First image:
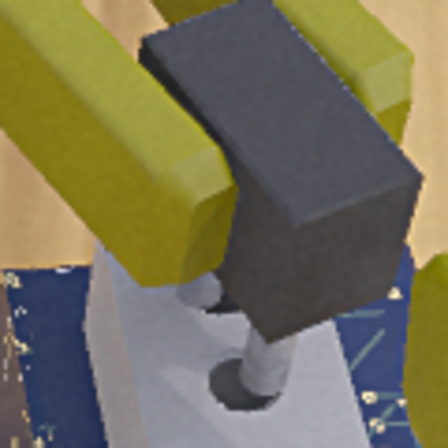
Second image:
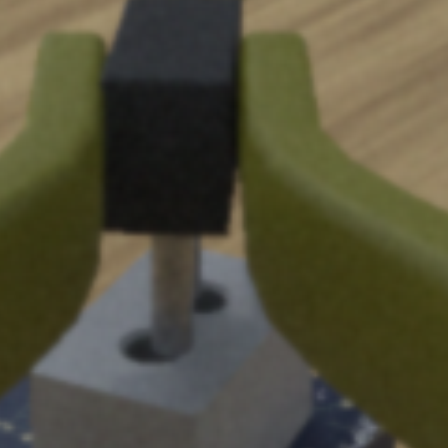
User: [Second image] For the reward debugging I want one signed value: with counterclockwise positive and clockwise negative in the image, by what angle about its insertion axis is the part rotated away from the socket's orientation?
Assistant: 21°
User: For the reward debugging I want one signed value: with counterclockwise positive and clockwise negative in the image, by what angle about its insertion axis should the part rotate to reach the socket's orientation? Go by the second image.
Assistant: -21°
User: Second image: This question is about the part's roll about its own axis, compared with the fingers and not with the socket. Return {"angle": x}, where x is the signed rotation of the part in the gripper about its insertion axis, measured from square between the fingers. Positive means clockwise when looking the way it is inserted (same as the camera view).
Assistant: {"angle": 5}
